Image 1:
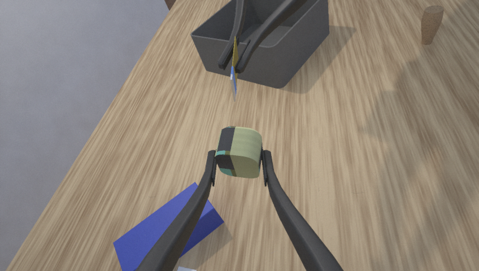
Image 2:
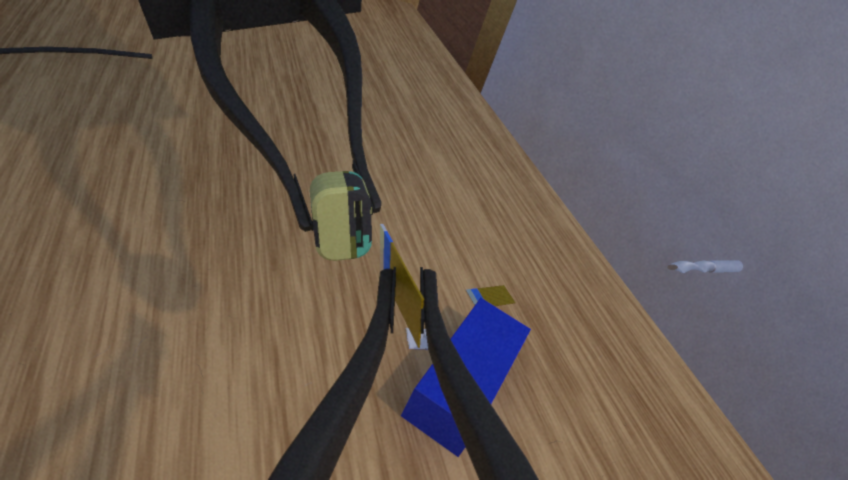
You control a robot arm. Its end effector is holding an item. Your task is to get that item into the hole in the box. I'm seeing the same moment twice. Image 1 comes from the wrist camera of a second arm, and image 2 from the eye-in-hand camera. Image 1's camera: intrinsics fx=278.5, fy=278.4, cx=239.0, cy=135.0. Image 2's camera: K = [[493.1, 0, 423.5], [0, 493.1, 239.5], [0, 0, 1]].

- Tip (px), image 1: (233, 91)
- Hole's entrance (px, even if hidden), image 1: (232, 138)
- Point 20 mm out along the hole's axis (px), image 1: (238, 107)
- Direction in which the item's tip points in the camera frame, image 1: [-0.05, 0.84, -0.54]
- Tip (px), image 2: (381, 247)
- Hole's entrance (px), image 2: (358, 225)
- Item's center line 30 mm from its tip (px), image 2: (413, 309)
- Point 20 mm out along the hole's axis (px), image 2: (367, 253)
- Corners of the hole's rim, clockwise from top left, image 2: (354, 201), (360, 201), (362, 247), (356, 248)
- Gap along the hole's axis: 27 mm
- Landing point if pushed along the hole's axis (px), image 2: (368, 210)
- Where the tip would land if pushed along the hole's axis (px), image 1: (224, 132)
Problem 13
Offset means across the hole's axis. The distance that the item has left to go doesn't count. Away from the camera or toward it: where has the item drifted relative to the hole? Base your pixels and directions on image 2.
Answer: Toward it
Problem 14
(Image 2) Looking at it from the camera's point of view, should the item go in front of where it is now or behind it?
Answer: behind
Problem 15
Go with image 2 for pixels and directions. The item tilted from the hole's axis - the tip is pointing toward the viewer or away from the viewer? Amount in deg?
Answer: Toward, 7°
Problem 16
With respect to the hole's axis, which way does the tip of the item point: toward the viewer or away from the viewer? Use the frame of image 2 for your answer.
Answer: Toward
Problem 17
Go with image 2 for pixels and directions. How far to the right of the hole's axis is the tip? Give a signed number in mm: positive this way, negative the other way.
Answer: 5
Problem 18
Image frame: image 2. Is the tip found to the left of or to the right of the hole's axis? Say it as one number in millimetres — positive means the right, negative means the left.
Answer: 5
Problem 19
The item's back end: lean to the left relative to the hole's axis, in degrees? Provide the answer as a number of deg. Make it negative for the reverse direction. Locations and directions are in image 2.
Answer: -6
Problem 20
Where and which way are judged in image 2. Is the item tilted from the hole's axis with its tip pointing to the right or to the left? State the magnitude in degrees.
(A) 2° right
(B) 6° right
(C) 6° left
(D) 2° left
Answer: C
